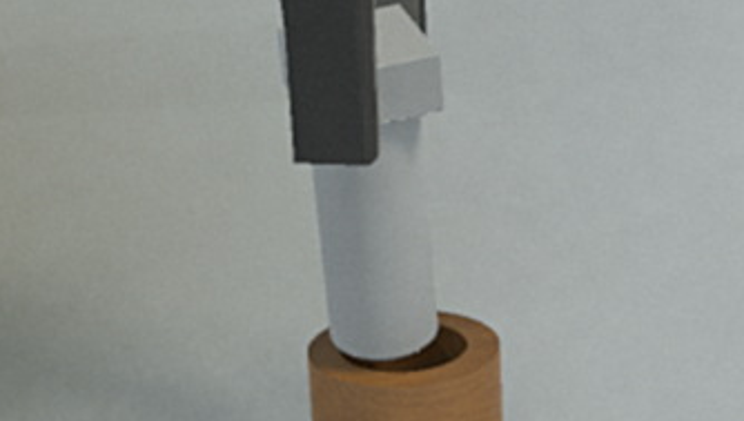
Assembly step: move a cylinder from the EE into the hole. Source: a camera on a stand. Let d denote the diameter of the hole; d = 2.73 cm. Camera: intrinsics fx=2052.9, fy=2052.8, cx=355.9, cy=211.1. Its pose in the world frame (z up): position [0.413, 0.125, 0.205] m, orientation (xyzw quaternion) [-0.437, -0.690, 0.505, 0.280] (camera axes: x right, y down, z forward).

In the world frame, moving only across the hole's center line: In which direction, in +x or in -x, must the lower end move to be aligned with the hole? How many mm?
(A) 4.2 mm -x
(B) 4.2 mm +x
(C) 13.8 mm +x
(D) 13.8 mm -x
A
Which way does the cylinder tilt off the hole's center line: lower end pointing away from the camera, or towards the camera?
Away
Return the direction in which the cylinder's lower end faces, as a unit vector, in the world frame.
[-0.17, -0.05, -0.98]
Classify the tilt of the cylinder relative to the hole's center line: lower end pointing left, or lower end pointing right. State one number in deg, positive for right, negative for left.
2
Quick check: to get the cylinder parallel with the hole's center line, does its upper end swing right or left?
Right
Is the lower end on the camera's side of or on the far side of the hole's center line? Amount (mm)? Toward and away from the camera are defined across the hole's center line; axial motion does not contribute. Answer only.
Camera's side, 2.8 mm
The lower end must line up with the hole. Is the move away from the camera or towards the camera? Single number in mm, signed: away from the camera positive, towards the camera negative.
2.8
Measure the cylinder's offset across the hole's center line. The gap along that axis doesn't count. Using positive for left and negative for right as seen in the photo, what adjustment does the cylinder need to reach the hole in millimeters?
-3.8 mm
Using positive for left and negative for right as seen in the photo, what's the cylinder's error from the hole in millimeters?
+3.8 mm
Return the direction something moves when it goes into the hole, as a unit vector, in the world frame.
[0.00, 0.00, -1.00]
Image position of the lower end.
(384, 334)
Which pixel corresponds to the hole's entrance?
(403, 346)
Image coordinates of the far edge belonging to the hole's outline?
(401, 321)
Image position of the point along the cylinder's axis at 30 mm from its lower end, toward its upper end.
(372, 210)
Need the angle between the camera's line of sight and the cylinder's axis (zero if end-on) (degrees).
57 degrees
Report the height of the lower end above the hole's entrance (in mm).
4.2 mm
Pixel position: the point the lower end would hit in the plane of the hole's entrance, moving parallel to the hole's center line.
(385, 352)
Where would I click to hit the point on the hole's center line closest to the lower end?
(402, 328)
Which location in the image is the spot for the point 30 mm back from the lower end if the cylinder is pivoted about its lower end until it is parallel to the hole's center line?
(377, 199)
